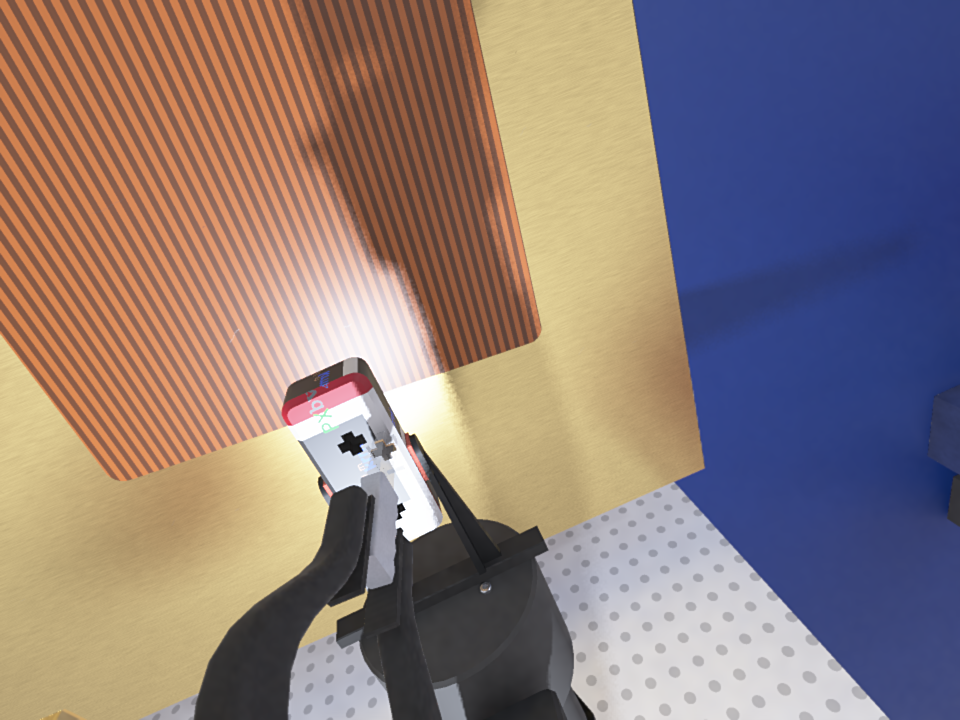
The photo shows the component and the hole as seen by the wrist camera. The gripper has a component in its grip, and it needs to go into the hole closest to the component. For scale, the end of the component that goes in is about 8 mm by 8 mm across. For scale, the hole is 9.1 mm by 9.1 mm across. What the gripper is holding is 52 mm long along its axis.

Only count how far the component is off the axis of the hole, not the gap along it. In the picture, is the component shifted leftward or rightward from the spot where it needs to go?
It's shifted rightward.
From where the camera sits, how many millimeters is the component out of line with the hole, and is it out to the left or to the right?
11 mm, to the right
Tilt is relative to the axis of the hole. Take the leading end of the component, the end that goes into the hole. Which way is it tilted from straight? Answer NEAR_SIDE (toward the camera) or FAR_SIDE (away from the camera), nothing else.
NEAR_SIDE
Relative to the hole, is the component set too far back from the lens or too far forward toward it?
Too far forward toward the lens, 1 mm.
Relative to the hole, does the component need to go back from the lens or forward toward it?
Back from the lens, 1 mm.
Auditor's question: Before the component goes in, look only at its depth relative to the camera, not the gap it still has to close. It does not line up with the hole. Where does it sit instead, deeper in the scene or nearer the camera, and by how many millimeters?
Nearer the camera, 1 mm
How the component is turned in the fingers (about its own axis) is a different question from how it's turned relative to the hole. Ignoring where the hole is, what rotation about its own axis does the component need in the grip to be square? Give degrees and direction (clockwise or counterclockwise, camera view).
8.1° counterclockwise
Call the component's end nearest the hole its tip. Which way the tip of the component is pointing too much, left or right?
It points too much to the right.
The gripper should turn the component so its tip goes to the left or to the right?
So the tip goes to the left.
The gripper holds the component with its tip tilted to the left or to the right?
The tip is tilted to the right.
